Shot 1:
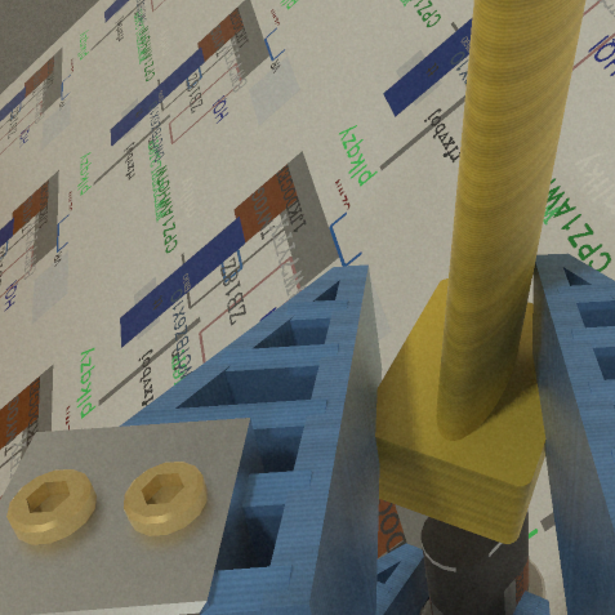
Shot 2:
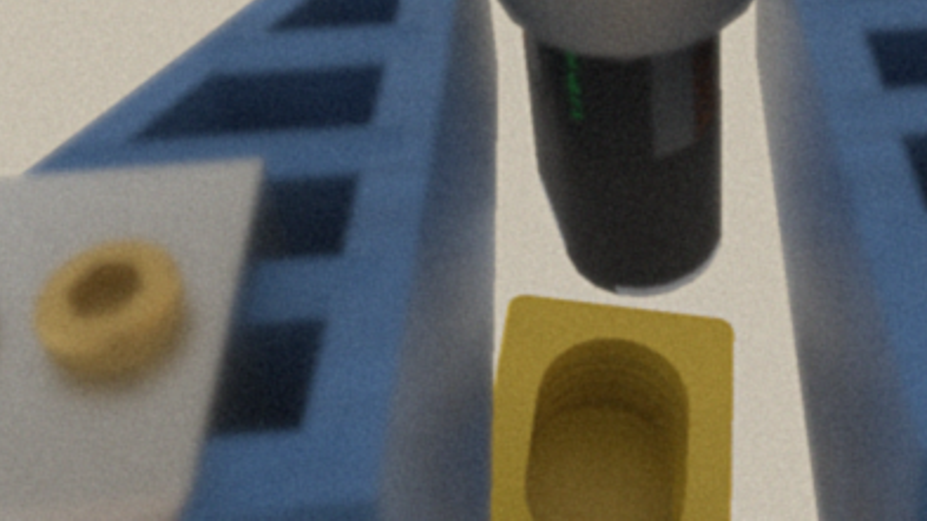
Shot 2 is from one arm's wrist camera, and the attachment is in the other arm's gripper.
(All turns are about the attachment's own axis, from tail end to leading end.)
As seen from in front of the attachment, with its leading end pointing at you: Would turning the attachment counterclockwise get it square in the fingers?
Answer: No
